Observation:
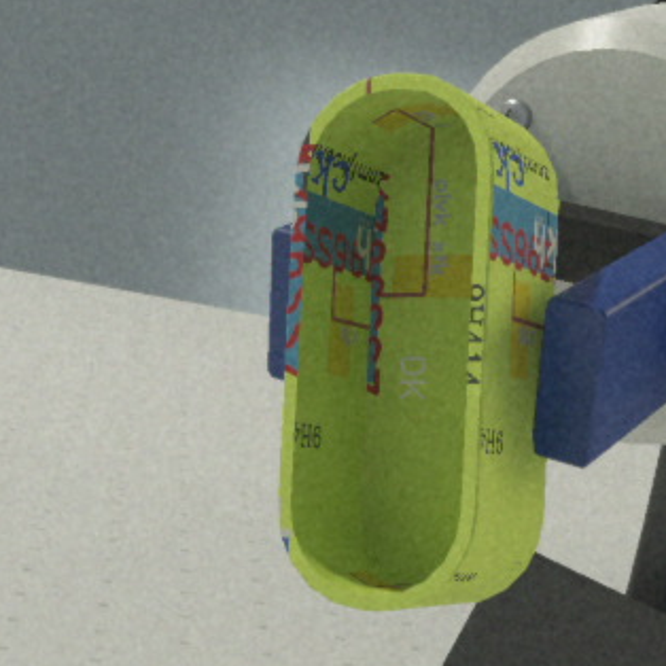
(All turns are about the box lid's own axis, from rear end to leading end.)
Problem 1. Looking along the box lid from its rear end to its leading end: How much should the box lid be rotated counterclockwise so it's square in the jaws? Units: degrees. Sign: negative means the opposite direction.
13
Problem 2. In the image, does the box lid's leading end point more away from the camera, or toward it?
toward
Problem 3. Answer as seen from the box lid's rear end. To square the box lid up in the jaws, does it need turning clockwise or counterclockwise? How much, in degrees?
counterclockwise, 13°
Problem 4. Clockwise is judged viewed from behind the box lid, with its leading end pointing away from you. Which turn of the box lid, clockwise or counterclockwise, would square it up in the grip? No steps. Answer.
counterclockwise
